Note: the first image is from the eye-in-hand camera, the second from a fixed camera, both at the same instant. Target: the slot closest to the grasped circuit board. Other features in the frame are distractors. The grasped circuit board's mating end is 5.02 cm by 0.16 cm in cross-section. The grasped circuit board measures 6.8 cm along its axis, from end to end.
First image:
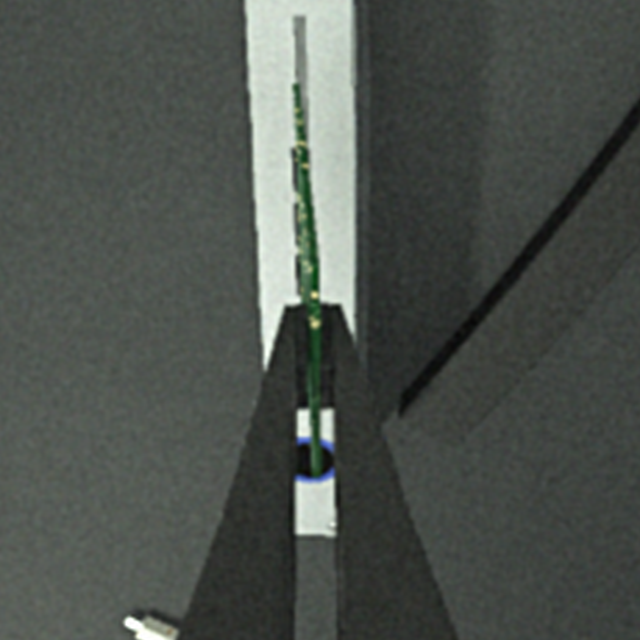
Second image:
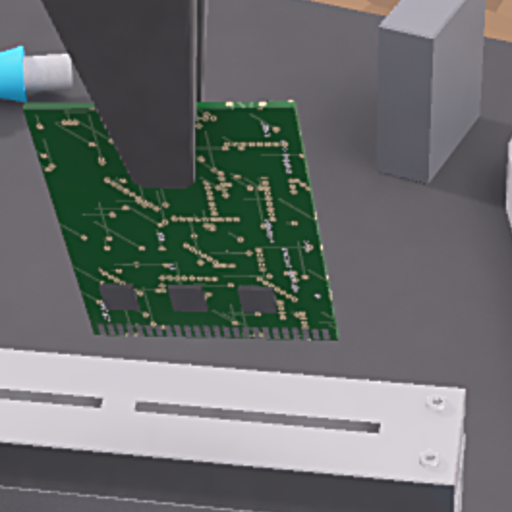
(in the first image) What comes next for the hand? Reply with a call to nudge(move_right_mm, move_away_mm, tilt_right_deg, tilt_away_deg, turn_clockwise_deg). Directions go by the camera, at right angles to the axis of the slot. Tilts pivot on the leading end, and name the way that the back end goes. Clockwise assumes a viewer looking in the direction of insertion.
nudge(-1.4, -7.4, -6, -4, 0)
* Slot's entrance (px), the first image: (302, 113)
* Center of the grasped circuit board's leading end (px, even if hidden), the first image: (299, 181)
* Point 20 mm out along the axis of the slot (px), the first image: (298, 144)
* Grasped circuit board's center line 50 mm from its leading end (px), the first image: (311, 317)
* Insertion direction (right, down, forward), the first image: [0.11, -0.36, 0.93]
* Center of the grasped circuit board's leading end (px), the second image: (214, 335)
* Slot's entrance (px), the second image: (256, 417)
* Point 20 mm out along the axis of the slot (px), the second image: (252, 352)
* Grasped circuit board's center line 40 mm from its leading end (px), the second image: (182, 206)
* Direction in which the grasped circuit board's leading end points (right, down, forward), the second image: [0.21, 0.63, 0.75]
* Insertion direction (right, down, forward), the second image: [0.10, 0.70, 0.71]
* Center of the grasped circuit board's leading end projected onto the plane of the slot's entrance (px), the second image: (220, 414)
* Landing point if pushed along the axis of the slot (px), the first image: (304, 140)

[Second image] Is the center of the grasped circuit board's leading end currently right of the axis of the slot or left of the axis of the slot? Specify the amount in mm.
Left, 7 mm

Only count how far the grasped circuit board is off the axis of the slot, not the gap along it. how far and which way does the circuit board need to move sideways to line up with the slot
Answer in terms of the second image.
7 mm right

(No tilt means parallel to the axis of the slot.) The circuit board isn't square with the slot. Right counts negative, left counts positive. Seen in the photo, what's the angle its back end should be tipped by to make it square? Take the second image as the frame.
-6°
